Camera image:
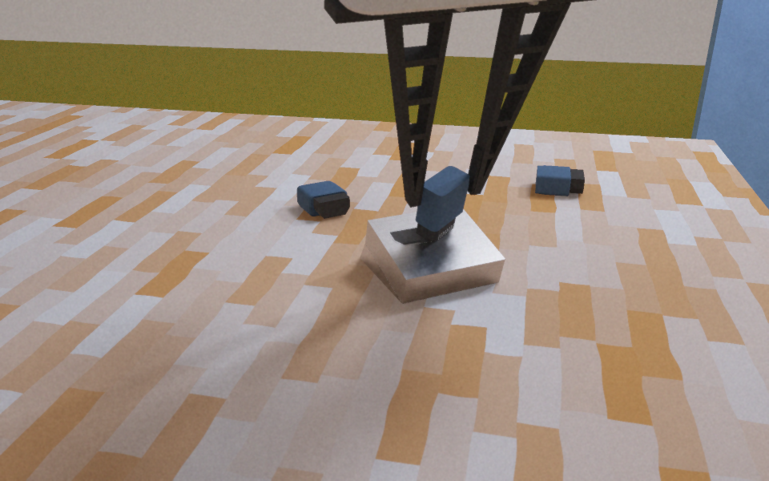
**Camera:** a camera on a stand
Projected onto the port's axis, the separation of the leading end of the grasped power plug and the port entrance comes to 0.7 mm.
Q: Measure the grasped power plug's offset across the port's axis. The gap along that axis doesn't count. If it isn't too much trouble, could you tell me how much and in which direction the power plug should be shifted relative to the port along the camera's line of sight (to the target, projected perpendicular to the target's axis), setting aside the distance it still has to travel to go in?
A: 8.3 mm toward the camera

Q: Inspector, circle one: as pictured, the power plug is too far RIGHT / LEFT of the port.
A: Right

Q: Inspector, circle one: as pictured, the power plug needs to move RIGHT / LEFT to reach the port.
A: Left

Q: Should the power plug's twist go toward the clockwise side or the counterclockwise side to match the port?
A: clockwise

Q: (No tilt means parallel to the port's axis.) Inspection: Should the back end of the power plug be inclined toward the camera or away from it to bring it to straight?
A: The back end should be inclined 3° away from the camera.

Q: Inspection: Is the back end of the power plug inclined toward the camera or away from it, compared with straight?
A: The back end is inclined 3° toward the camera.

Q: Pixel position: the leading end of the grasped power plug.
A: (436, 229)

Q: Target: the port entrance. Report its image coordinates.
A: (413, 235)

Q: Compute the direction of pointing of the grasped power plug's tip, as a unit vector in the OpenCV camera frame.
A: [-0.10, 0.75, 0.66]

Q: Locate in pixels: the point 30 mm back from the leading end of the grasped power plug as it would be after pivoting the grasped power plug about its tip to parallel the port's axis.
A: (445, 183)

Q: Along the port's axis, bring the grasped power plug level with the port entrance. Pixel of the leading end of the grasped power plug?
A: (436, 230)

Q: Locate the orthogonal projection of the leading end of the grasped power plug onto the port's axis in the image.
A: (413, 234)
